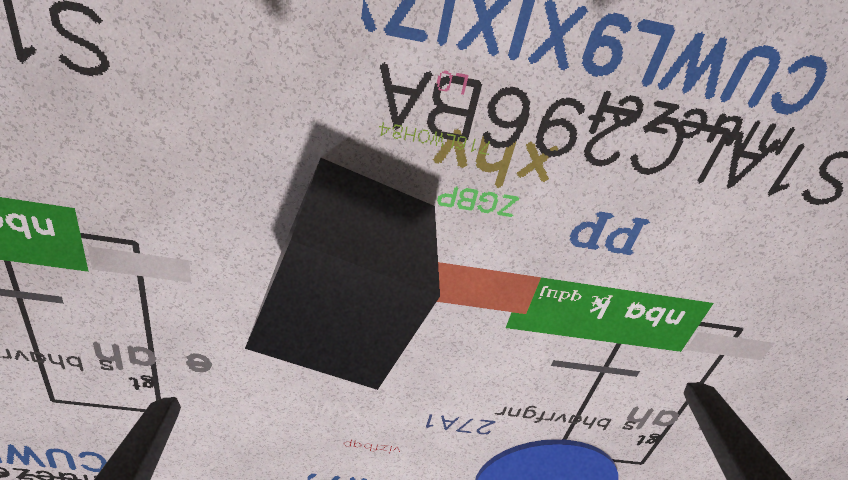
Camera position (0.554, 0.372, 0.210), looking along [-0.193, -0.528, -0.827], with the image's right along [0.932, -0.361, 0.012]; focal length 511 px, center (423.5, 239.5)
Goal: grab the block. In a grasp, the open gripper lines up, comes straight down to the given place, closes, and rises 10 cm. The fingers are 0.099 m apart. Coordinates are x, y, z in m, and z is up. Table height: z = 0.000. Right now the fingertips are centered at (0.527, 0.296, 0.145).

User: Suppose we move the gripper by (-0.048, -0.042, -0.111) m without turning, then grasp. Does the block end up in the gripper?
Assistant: Yes

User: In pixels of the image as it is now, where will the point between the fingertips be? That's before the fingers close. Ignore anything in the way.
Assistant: (356, 273)

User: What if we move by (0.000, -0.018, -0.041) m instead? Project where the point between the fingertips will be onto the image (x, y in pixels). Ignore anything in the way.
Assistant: (450, 314)

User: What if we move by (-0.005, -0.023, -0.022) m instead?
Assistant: (442, 385)

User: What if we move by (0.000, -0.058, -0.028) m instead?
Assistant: (497, 437)

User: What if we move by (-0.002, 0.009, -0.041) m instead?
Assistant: (408, 244)

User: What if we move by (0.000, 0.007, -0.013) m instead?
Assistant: (418, 326)
